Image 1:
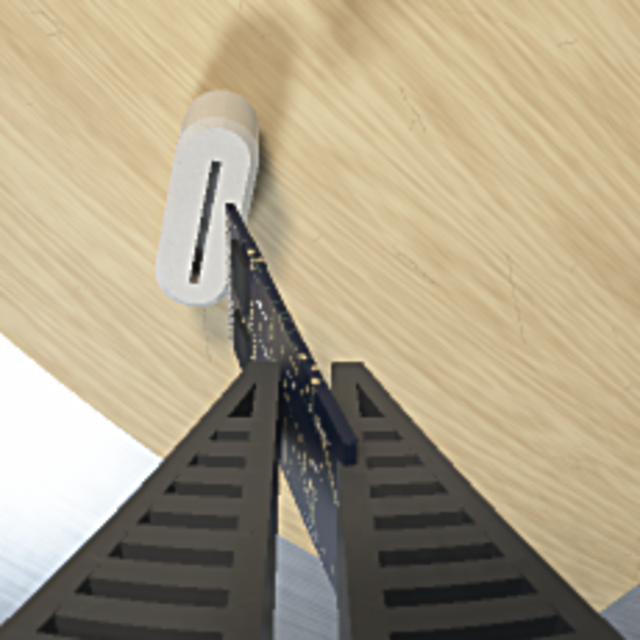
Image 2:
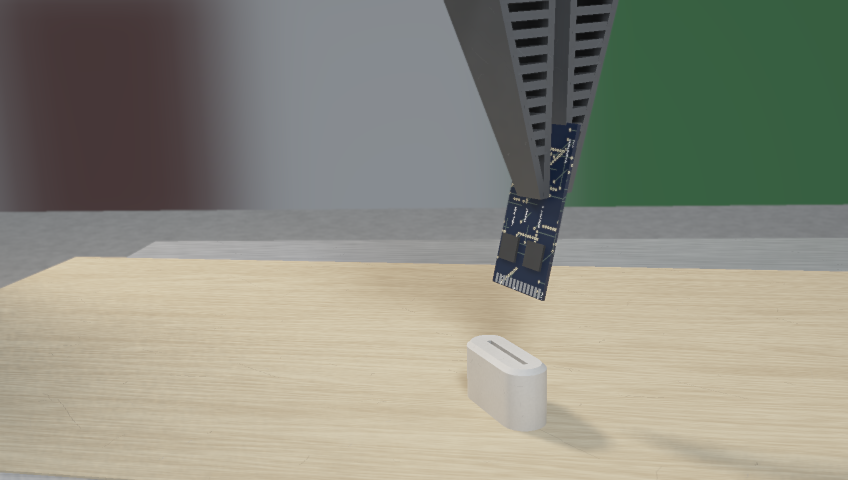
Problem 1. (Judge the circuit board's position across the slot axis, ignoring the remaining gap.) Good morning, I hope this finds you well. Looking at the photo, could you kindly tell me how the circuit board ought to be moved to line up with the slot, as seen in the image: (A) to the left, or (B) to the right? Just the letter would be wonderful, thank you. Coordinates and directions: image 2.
A

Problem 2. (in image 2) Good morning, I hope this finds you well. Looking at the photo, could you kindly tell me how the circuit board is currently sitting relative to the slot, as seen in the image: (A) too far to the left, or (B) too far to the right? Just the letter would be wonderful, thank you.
B

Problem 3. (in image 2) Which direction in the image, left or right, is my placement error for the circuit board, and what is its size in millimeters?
Right, 4 mm

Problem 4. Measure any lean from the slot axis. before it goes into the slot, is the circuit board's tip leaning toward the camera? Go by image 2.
yes

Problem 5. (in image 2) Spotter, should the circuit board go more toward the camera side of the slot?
Yes

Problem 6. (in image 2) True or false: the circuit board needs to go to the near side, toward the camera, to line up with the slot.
True

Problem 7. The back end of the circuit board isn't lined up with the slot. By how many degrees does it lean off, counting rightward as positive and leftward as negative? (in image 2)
+11°

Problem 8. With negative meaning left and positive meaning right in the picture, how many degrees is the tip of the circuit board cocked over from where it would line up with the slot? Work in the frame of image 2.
-11°

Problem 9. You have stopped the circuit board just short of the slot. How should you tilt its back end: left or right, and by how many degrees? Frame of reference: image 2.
Left, 11°
